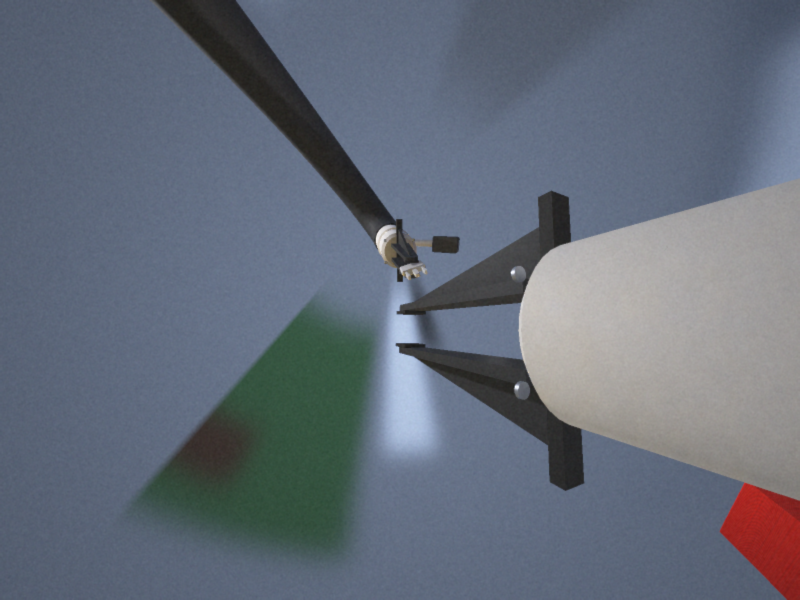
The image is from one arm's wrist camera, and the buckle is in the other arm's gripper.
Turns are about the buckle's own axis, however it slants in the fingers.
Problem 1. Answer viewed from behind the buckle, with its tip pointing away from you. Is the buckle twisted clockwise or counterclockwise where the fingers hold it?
clockwise
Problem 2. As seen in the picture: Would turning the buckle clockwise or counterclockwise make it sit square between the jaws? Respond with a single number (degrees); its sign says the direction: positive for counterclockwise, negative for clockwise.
-17
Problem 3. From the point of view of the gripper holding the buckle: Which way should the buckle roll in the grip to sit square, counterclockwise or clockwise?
counterclockwise
